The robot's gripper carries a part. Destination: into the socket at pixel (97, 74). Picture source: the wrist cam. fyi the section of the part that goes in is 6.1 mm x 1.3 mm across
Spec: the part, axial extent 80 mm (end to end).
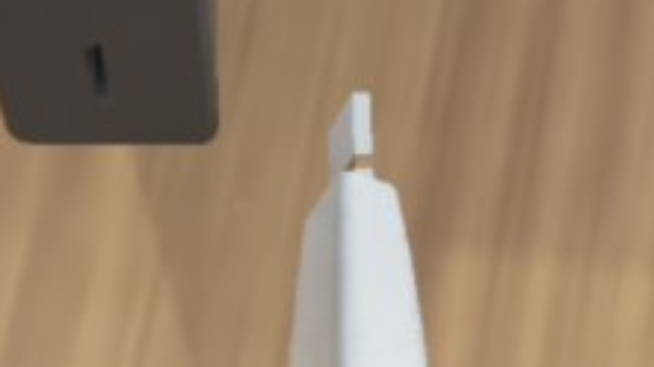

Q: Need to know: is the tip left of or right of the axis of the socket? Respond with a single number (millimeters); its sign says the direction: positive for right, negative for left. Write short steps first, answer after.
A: Tip at (346,114), socket at (97,74)
Gap along the axis ≈ 2.7 mm
Pushed straight in, it lands at (345,91)
Its miss has a component of 248.8 px right
Scale that way ≈ 11.31 px/mm
Offset = 248.8 / 11.31 = 22.0 mm
=> +22.0

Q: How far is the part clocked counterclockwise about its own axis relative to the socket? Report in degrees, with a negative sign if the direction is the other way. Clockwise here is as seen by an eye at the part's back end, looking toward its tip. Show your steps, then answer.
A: Across its tip, its midline runs from (340,111) to (353,116)
Matched to the socket, that would run from (339,114) to (354,114)
So it's rolled about 25° clockwise
=> -25

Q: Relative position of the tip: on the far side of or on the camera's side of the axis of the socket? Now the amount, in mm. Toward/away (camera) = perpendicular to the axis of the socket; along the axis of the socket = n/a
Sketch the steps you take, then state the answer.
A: Tip at (346,114), socket at (97,74)
Gap along the axis ≈ 2.7 mm
Pushed straight in, it lands at (345,91)
Its miss has a component of 3.0 px away from the camera
Scale that way ≈ 9.34 px/mm
Offset = 3.0 / 9.34 = 0.3 mm
=> 0.3 mm to the far side

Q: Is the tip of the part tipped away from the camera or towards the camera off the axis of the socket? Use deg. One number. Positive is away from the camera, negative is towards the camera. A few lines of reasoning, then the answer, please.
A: If it were straight, the part would be seen about 43° from end-on
It's seen about 44° from end-on
Its back end leans 44 - 43 = 1° away from the camera, so its tip points towards the camera
=> -1
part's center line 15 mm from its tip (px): (351,250)
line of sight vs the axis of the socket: 42°
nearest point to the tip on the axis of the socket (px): (96,97)
